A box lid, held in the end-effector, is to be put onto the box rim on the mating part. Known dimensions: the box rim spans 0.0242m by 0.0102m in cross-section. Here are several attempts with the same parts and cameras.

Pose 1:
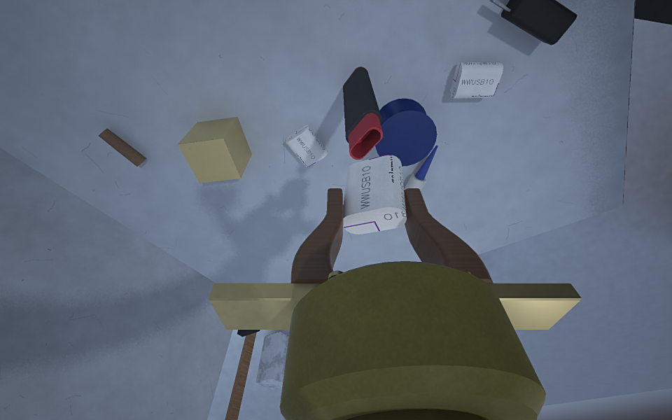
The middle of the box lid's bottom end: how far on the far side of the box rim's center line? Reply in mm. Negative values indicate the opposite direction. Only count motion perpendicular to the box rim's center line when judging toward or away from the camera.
+2
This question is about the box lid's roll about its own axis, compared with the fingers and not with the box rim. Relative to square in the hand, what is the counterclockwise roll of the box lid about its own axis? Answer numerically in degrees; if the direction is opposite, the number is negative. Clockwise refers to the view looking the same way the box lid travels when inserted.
+24
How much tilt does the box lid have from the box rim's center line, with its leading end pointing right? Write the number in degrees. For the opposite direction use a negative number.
+7
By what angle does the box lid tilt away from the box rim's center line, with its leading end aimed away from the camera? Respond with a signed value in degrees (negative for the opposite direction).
-7
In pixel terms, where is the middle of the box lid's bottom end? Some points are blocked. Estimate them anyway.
(373, 169)
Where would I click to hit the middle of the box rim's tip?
(365, 144)
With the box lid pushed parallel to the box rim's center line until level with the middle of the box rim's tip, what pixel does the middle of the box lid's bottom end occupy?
(369, 146)

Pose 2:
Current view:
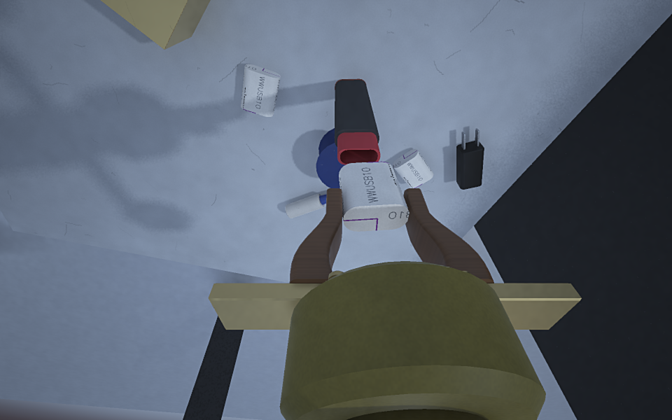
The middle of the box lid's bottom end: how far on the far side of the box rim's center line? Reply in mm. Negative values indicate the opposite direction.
+4
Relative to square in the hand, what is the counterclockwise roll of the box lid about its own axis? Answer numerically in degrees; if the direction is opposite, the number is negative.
+2
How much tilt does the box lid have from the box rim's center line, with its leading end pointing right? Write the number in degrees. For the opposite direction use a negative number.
-3
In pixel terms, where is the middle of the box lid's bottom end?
(366, 174)
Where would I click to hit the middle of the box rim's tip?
(358, 156)
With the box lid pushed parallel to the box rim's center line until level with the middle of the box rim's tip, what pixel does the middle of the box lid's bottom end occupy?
(364, 161)
